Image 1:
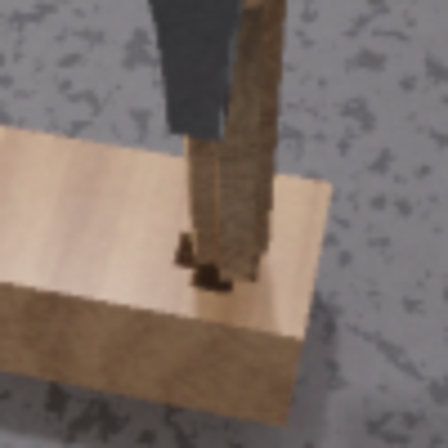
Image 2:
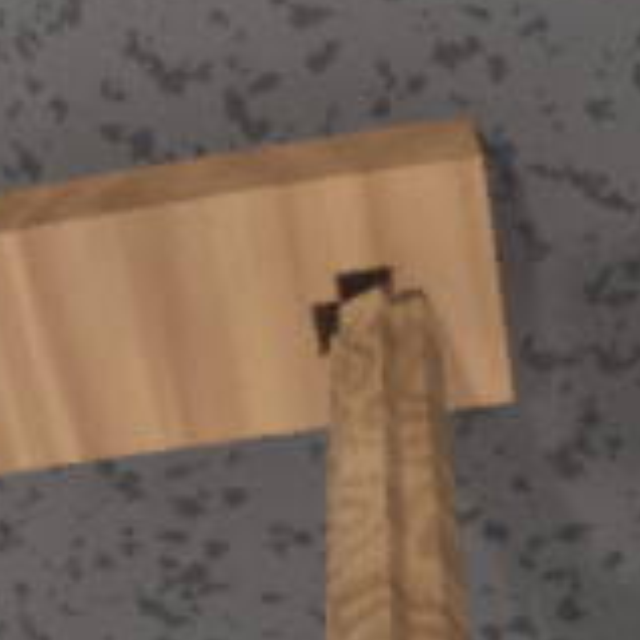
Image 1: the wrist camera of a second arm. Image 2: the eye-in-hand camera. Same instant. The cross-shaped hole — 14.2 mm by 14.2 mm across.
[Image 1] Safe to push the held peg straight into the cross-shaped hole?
Not yet. Swing the held peg's tail end 2° right and 15° away from the camera, pivoting on its tip. Roll it 21° clockwise, as seen from its tail end. Shift the held peg 0.17 cm left. Then guide it straight in.
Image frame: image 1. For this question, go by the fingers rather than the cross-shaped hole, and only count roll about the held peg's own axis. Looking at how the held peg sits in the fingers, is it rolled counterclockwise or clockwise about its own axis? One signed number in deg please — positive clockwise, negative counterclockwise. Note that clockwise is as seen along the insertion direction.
-21
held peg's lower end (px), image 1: [229, 244]
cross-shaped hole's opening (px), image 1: [218, 256]
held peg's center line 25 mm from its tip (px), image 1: [229, 189]
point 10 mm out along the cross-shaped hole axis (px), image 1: [221, 222]
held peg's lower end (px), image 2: [384, 332]
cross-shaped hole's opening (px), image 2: [371, 323]
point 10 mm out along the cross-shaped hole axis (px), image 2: [370, 348]
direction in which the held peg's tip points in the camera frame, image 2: [-0.03, -0.64, 0.77]
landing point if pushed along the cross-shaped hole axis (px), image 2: [385, 322]
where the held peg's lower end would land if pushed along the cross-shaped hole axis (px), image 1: [228, 258]
